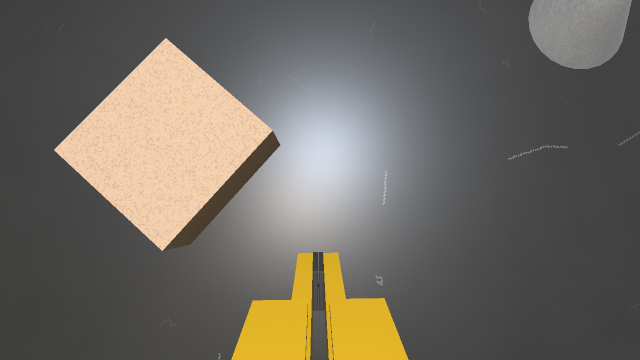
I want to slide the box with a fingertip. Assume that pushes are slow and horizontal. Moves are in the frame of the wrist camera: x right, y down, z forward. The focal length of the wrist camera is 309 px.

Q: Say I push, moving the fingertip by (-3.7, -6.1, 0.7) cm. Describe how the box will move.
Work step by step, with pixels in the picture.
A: The push goes from (318, 268) to (236, 130).
In the picture, it goes mostly up.
The center of mass is at (178, 147). Projected to the push's height, it's at (186, 151).
The push's line passes right of the center of mass.
Pushing up, right of the center of mass, turns it counterclockwise.
Answer: It slides, and turns counterclockwise by about 35° (seen from above).
